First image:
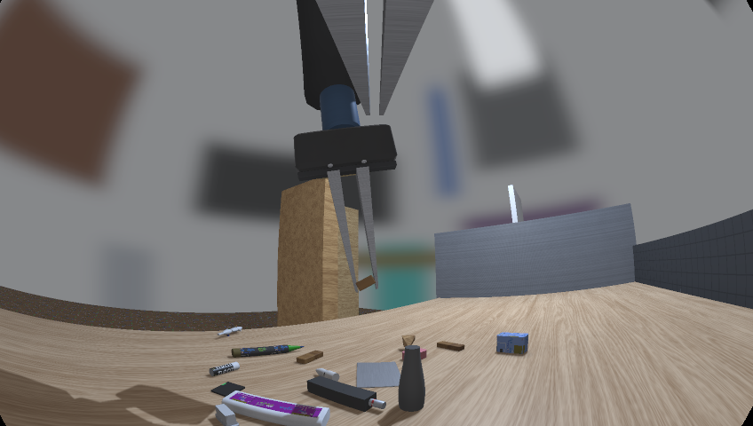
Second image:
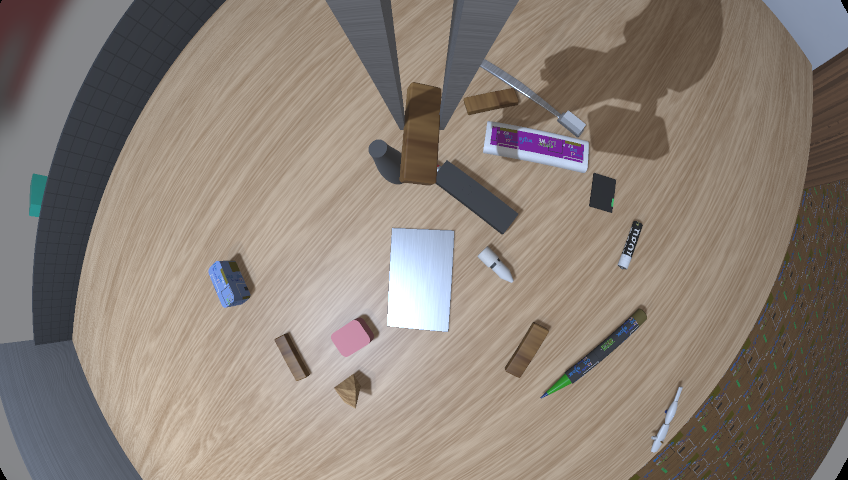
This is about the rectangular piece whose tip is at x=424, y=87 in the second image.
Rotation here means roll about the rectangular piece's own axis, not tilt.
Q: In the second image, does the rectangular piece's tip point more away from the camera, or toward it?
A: away
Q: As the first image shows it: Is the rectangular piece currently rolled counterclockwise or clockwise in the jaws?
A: counterclockwise
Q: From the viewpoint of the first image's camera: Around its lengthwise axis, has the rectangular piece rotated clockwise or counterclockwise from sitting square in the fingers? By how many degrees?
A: 19° counterclockwise
